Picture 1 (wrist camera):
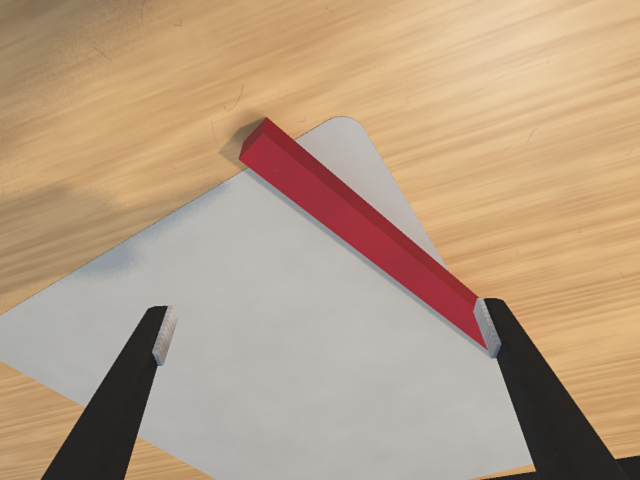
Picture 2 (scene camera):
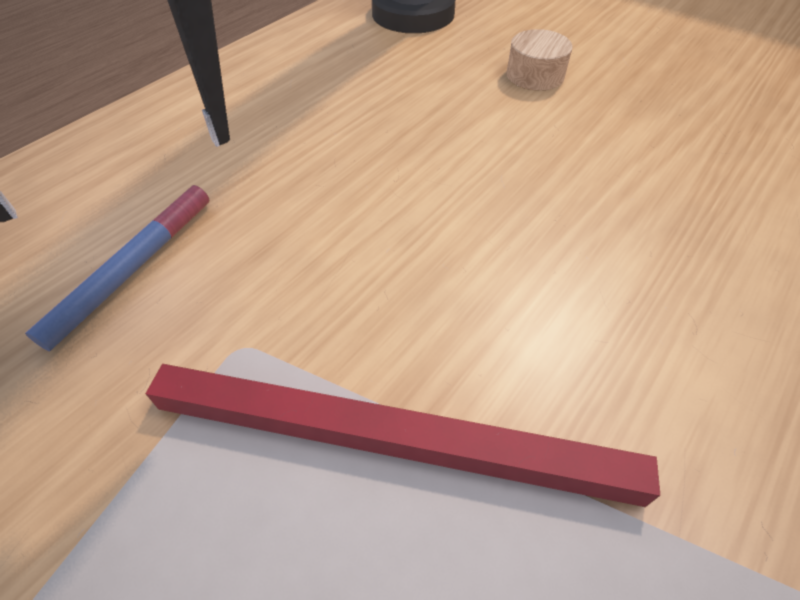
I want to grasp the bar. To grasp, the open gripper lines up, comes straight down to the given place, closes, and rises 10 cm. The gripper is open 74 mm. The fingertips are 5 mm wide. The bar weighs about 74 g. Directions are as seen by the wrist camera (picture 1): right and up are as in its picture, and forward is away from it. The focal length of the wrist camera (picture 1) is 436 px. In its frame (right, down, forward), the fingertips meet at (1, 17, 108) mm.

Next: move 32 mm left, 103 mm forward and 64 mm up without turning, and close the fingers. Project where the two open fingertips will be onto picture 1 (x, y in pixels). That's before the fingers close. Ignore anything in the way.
(181, 145) and (333, 141)

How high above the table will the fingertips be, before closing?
6 mm

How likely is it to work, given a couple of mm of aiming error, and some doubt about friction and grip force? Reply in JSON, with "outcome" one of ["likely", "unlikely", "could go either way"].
{"outcome": "unlikely"}
